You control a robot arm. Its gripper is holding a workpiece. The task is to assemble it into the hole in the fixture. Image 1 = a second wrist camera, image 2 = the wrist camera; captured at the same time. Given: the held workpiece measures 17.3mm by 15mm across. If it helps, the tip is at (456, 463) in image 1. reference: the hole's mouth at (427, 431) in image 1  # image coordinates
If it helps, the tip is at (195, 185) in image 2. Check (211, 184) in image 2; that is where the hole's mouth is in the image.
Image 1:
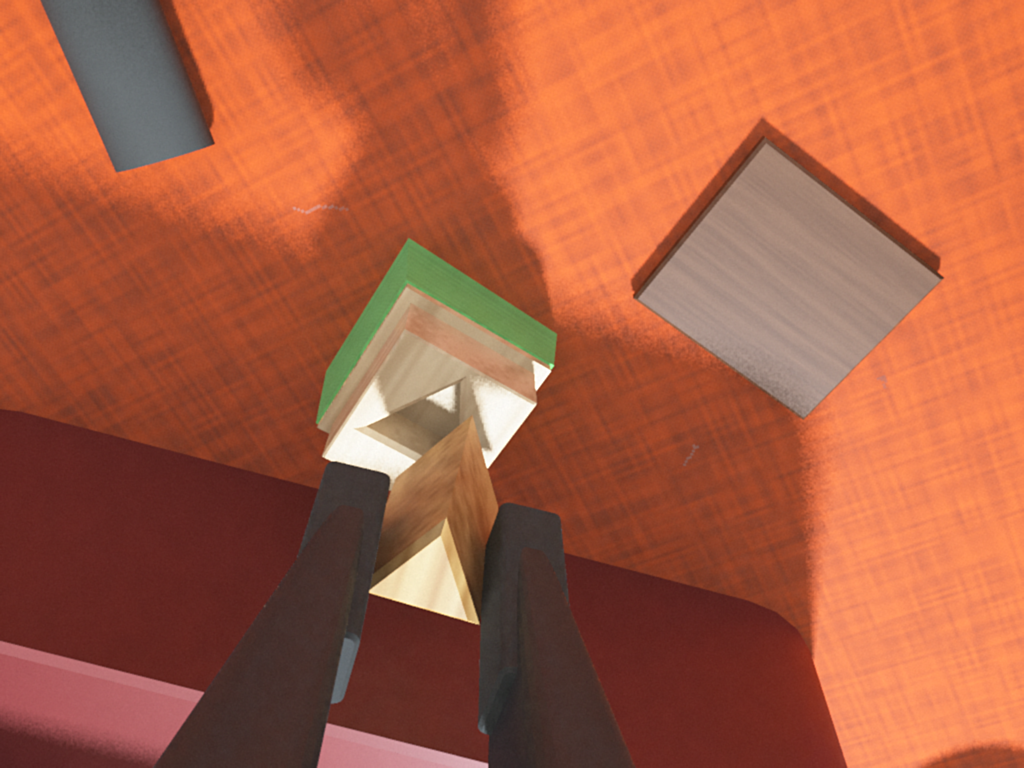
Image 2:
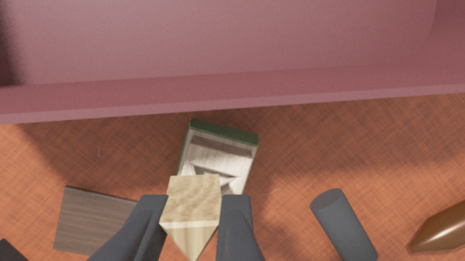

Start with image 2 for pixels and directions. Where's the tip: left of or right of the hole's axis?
left

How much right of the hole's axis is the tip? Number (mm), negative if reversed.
-5.8

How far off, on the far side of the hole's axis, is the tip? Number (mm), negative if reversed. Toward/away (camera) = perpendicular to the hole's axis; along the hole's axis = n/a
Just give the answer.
-0.3

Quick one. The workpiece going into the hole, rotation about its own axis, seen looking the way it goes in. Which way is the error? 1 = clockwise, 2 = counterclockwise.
2

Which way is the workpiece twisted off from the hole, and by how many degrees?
Counterclockwise, 16.3°
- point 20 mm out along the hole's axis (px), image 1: (417, 503)
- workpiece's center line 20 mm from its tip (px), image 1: (437, 535)
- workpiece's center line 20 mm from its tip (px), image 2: (193, 217)
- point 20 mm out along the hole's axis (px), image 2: (207, 211)
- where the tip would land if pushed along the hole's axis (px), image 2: (197, 180)
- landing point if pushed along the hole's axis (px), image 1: (457, 447)

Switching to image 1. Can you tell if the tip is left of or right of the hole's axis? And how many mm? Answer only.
5.3 mm right

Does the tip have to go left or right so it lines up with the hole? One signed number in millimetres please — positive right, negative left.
-5.3
